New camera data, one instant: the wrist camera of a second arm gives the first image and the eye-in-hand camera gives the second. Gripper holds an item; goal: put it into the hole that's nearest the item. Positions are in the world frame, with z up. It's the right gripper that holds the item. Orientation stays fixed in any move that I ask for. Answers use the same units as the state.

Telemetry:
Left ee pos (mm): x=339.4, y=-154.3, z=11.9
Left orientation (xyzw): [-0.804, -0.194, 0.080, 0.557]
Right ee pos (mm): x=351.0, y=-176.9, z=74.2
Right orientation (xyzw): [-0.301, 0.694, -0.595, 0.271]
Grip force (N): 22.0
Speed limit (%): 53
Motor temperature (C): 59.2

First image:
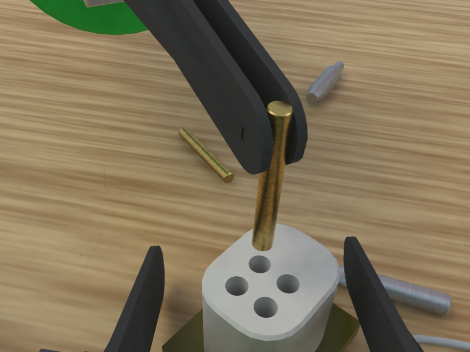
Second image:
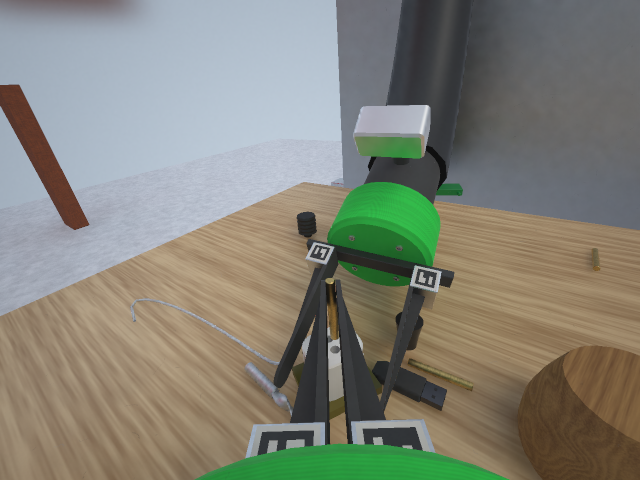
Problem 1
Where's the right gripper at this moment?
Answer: x=351.0, y=-176.9, z=74.2
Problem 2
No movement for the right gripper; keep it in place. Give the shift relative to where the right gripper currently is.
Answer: x=0.0, y=0.0, z=0.0
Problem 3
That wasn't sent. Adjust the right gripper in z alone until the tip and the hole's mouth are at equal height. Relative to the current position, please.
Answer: x=0.0, y=0.0, z=-9.1
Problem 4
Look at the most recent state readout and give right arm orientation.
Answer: [-0.301, 0.694, -0.595, 0.271]
